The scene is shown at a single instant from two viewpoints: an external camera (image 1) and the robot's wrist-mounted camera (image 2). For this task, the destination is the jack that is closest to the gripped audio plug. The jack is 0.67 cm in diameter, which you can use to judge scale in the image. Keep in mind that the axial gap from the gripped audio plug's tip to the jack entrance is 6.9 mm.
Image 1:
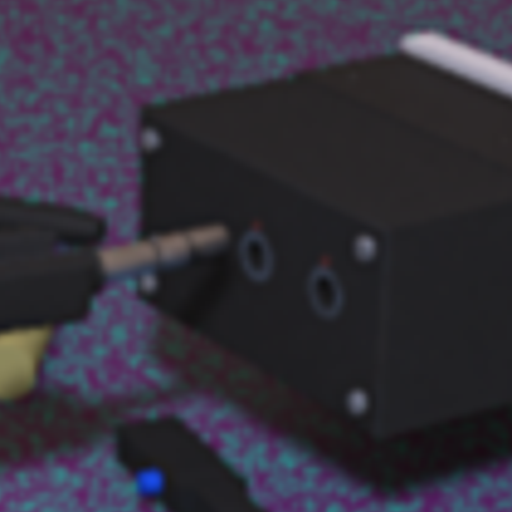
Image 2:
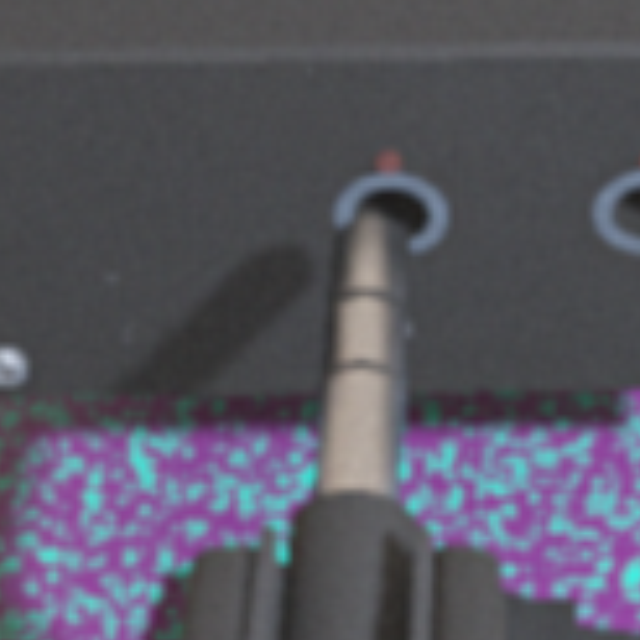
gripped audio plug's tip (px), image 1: (224, 240)
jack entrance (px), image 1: (256, 256)
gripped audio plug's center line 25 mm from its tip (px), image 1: (114, 265)
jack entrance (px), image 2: (391, 215)
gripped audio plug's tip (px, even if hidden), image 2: (372, 236)
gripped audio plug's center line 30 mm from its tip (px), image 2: (354, 531)
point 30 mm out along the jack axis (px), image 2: (376, 492)
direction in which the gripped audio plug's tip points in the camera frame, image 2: [0.00, -0.65, 0.76]
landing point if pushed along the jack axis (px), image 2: (375, 178)
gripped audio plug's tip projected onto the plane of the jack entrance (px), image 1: (253, 233)
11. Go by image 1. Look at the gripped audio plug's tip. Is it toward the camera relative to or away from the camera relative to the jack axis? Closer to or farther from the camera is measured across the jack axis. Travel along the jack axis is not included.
toward
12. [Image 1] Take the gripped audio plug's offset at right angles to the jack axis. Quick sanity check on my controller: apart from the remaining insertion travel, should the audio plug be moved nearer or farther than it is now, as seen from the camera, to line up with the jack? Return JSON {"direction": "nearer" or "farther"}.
{"direction": "farther"}
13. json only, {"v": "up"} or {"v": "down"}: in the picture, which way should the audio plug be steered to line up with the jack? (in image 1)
{"v": "down"}
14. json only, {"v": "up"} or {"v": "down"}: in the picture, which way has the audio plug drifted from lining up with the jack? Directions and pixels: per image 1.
{"v": "up"}
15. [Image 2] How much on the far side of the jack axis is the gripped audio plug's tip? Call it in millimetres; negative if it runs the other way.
-4.1
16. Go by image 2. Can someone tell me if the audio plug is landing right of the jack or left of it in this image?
It's landing left of it.
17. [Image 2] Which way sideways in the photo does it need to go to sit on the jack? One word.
right
